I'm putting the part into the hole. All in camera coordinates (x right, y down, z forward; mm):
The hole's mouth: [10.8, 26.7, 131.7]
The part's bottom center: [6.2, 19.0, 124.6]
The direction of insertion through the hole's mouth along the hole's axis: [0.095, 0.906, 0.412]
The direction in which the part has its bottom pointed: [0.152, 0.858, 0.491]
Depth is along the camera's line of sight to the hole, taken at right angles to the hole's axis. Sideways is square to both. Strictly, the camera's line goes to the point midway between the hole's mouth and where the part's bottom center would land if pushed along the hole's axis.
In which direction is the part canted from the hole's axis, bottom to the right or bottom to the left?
Right
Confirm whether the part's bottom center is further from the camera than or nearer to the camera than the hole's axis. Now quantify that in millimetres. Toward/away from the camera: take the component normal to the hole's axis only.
3.3 mm nearer
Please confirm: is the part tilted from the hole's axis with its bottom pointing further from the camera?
Yes
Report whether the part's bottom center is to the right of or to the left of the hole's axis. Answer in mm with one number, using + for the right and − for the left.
-3.6
